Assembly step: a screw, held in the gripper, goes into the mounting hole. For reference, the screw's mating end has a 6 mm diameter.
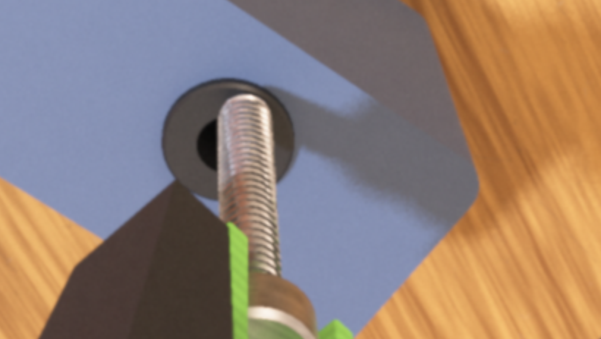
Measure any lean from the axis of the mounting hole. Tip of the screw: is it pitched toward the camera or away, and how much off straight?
Toward, 3°

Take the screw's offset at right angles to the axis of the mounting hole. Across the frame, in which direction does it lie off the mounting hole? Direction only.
right

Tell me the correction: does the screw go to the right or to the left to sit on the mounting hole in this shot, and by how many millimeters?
To the left, 1.9 millimeters

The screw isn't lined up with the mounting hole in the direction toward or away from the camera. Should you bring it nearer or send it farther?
Farther
